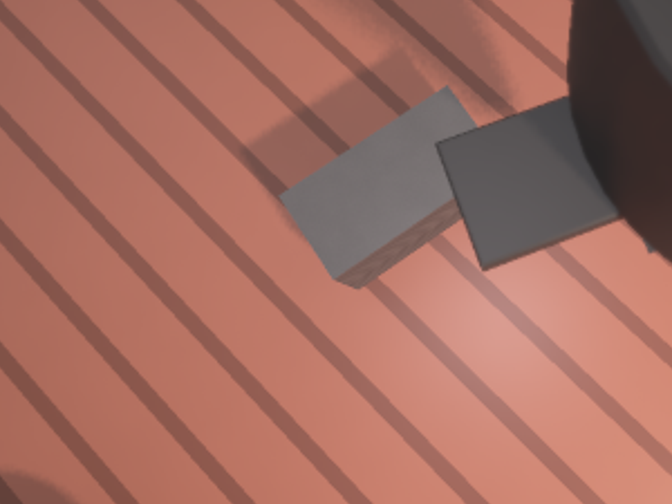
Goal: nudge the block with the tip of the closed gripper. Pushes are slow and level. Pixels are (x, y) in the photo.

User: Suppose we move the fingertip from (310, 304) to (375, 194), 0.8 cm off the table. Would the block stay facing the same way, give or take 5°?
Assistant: No.
